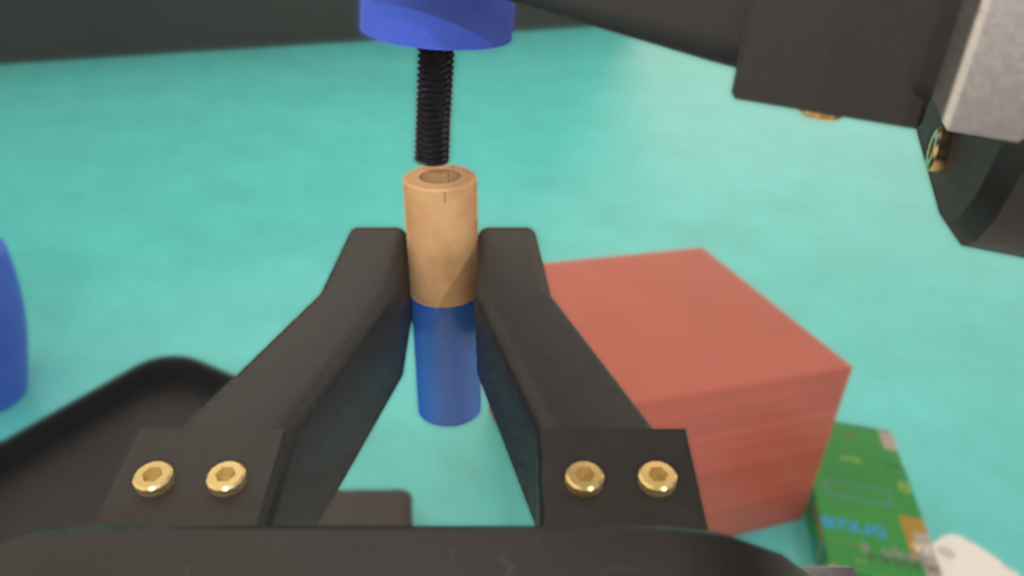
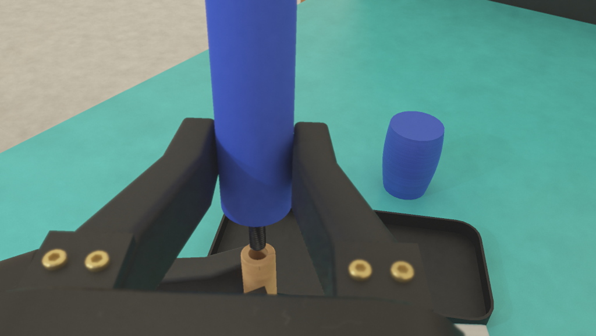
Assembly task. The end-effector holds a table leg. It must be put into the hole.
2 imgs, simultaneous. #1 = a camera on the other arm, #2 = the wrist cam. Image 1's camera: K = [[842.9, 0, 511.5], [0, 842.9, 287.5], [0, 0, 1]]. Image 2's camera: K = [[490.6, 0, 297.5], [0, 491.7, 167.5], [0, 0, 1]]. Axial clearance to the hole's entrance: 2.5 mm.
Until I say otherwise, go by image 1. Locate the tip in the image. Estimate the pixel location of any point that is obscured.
[431, 160]

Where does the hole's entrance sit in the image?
[439, 176]

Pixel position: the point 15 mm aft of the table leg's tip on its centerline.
[435, 67]

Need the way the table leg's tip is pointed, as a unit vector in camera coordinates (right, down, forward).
[-0.08, 0.88, 0.47]

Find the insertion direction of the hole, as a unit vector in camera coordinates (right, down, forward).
[0.00, 0.88, 0.47]

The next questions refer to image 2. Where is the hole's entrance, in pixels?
[258, 253]

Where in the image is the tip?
[257, 245]

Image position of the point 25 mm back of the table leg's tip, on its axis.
[256, 189]

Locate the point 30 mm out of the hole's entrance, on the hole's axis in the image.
[253, 182]

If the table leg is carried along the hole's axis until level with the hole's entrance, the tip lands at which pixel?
[258, 250]

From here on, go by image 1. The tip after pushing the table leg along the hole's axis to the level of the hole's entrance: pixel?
[432, 175]

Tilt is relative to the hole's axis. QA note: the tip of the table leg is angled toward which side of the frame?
Left

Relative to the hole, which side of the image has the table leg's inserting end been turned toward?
Left

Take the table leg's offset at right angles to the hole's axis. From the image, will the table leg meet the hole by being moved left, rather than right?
No

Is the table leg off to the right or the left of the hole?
It's off to the left.
